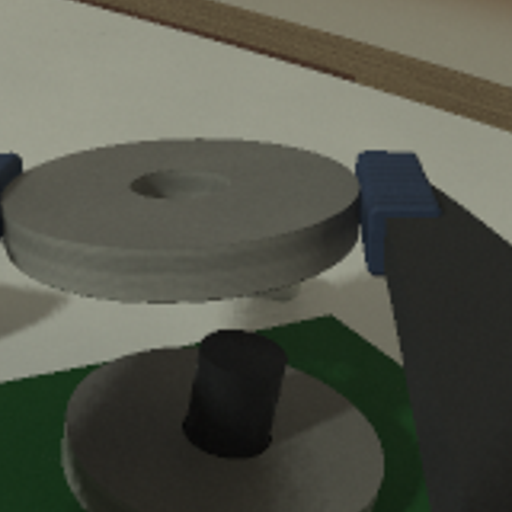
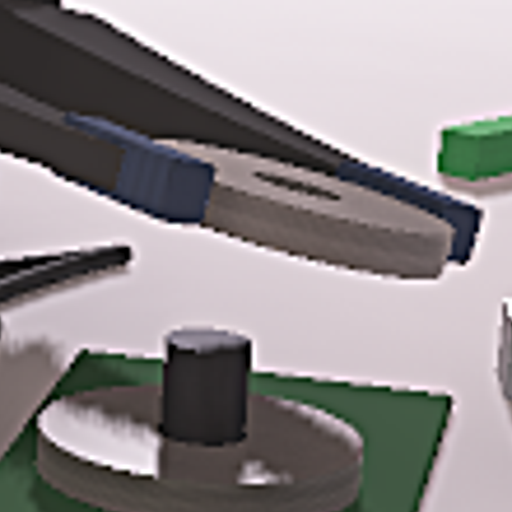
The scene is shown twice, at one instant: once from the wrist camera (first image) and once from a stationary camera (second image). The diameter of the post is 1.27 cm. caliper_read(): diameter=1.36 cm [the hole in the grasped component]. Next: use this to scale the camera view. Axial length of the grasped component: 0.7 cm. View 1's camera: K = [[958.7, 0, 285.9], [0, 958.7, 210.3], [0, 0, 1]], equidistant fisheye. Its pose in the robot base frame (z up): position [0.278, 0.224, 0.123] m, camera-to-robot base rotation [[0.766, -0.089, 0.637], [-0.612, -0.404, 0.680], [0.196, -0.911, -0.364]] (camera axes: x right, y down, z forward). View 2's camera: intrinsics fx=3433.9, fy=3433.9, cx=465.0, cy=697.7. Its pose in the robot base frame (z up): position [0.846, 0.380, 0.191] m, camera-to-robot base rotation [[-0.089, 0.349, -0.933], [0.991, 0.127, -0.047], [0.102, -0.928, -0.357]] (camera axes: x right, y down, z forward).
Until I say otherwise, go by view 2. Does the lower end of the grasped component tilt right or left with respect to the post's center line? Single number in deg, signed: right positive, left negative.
-10.3

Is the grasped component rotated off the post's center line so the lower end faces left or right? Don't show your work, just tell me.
Left

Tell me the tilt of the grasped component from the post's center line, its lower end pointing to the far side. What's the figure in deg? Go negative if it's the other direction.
-6.0

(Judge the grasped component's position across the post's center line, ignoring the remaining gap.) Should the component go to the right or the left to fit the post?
It should go to the left.

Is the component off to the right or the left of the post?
It's off to the right.

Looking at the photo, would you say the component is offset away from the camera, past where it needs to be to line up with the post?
Yes

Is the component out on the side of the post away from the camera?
Yes

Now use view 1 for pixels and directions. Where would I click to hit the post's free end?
(243, 352)

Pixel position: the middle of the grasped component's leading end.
(181, 231)

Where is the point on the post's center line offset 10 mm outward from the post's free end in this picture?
(256, 290)

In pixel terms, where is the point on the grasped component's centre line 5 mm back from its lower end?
(180, 196)

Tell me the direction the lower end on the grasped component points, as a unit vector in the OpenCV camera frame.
[0.00, 0.95, 0.32]

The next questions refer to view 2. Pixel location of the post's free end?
(209, 340)

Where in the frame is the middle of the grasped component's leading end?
(284, 231)

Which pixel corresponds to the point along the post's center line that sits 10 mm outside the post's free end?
(214, 274)

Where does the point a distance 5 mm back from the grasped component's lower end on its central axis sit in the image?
(293, 198)

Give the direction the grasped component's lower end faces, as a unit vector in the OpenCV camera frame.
[-0.27, 0.93, 0.24]

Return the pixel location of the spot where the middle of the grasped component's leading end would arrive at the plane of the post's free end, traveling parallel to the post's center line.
(276, 334)

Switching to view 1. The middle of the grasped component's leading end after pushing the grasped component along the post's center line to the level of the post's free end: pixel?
(165, 330)
